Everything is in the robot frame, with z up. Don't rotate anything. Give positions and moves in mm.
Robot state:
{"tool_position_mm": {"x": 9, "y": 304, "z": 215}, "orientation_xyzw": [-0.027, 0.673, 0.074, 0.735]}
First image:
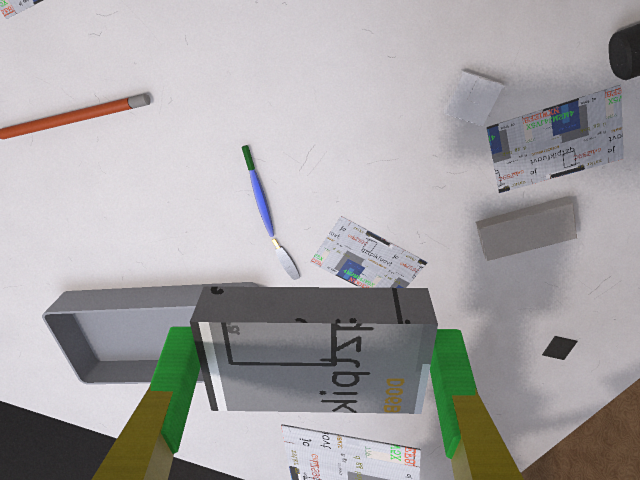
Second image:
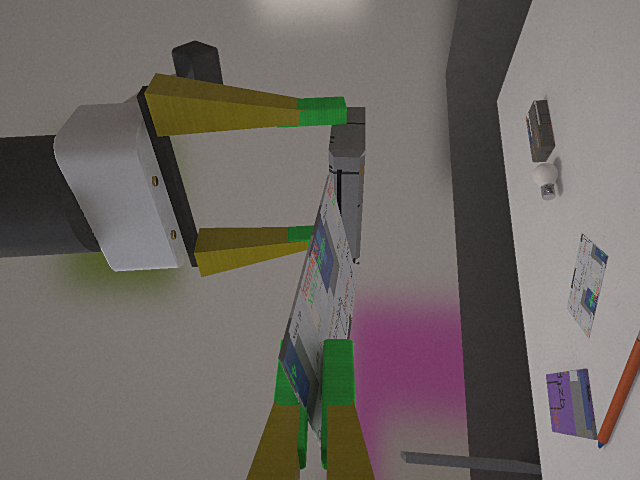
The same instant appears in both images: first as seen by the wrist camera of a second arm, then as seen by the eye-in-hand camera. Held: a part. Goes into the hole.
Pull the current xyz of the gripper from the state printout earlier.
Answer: {"x": 9, "y": 304, "z": 215}
